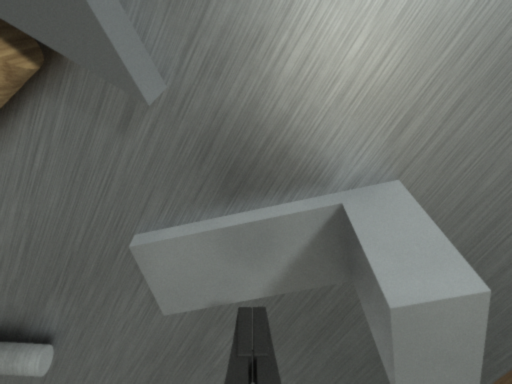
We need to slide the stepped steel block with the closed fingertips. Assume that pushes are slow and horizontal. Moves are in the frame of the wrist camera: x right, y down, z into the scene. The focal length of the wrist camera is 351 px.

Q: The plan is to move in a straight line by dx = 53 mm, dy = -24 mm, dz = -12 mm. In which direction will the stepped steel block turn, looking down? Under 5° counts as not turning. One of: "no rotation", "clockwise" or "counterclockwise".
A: no rotation

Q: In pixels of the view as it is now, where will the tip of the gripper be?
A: (388, 270)

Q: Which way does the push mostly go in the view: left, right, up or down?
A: right

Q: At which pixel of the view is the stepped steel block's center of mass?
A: (340, 269)
